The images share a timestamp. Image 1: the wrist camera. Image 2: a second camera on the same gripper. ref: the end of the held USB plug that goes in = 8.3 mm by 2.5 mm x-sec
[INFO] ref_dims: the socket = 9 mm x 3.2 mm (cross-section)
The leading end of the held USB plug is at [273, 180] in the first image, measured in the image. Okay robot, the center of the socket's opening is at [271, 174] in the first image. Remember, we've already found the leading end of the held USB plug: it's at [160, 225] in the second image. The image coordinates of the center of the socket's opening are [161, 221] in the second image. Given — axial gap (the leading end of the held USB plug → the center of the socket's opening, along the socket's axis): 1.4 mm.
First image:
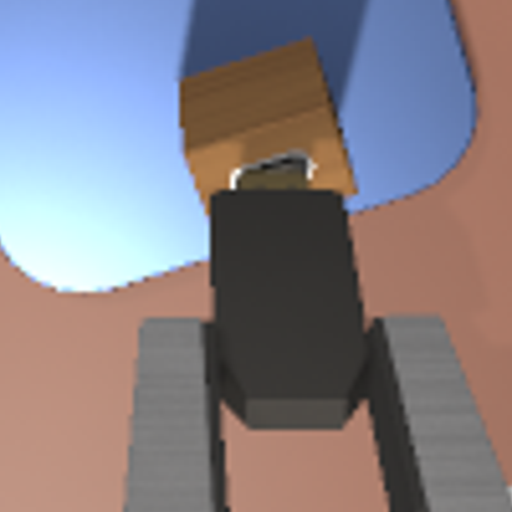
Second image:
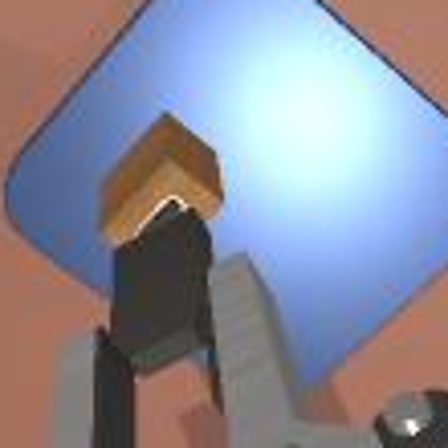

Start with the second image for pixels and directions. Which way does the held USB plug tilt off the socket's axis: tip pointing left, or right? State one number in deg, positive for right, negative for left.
0
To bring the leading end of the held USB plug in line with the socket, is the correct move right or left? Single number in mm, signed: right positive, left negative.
0
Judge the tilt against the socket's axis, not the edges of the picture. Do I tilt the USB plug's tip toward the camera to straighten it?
Yes.
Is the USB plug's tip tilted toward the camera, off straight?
No.
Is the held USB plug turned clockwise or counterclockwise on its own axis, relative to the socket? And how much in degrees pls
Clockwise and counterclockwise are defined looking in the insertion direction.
clockwise, 19°
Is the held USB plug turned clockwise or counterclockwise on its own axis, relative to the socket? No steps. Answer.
clockwise
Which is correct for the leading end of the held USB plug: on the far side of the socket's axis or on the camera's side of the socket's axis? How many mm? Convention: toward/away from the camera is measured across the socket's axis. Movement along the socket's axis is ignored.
0 mm
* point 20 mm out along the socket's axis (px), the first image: [285, 259]
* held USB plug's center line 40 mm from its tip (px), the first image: [294, 391]
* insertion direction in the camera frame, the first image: [-0.01, -0.49, 0.87]
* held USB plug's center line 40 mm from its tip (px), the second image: [166, 340]
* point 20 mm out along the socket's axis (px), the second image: [165, 280]
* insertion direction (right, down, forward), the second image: [0.00, -0.53, 0.85]
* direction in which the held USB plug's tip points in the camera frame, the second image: [0.01, -0.48, 0.88]
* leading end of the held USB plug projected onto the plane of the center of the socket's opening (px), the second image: [160, 221]
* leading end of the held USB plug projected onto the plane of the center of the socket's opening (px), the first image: [272, 174]
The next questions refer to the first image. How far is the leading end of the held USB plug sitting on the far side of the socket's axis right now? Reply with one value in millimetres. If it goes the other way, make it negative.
0
